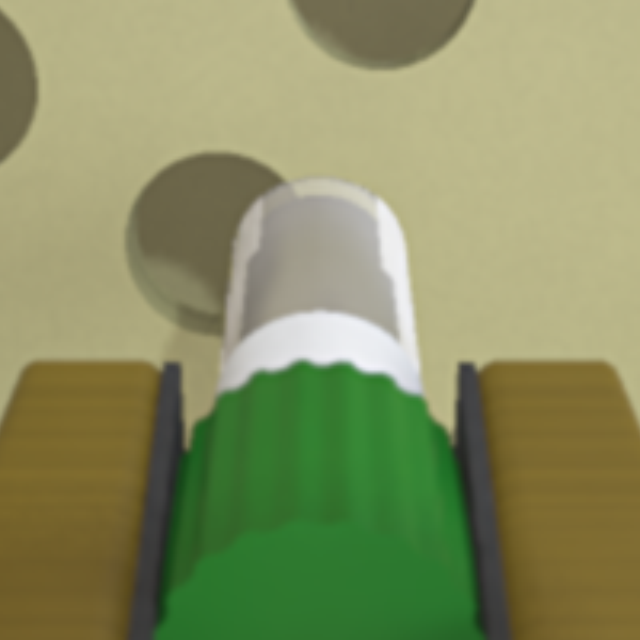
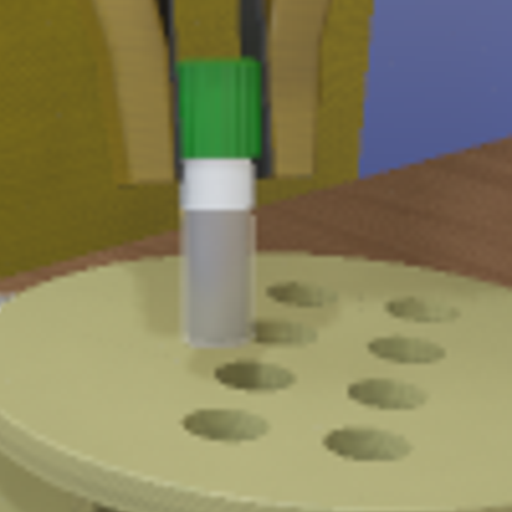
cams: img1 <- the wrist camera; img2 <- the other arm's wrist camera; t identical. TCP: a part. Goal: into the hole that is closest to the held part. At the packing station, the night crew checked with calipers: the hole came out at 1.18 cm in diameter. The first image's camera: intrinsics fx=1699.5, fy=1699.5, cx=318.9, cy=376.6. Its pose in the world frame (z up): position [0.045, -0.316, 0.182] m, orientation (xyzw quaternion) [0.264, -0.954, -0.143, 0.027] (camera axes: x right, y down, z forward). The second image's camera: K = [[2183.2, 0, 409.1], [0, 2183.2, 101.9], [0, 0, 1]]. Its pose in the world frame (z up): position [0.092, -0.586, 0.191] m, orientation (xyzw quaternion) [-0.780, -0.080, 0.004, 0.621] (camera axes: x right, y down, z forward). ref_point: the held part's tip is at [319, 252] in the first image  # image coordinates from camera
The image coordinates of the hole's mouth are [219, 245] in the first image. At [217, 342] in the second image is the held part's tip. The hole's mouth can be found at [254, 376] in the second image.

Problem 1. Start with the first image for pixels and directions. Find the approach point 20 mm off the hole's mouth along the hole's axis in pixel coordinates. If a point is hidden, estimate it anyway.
[187, 328]
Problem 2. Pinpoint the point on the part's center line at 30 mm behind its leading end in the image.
[319, 521]
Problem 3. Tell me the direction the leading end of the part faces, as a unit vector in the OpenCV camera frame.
[0.00, -0.45, 0.89]
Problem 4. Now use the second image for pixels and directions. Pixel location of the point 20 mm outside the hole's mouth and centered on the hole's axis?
[265, 244]
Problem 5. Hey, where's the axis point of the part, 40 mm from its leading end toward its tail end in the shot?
[215, 61]
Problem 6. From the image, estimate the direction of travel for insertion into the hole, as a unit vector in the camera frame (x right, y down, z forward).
[-0.09, 0.97, 0.23]
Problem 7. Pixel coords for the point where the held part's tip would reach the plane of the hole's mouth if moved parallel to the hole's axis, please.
[214, 381]
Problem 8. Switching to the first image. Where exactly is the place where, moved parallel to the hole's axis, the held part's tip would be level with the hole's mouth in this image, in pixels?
[321, 231]
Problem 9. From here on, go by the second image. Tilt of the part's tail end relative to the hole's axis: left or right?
left
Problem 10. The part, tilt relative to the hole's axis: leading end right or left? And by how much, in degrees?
right, 5°
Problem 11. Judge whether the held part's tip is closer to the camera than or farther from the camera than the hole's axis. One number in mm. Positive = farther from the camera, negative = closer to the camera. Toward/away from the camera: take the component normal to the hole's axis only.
-3.1
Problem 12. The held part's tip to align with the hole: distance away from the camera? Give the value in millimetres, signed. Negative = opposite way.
3.1
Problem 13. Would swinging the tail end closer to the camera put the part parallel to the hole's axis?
yes
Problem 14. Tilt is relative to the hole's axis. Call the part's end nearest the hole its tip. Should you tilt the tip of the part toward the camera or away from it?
away
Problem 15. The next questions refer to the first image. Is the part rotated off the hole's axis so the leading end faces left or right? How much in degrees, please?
left, 1°
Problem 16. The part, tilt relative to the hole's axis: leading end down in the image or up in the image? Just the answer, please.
up
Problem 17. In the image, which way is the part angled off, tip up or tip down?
Tip up
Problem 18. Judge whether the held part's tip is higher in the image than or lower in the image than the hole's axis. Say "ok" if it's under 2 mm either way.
ok
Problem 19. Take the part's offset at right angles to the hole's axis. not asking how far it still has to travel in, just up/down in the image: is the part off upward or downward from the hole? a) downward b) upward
b
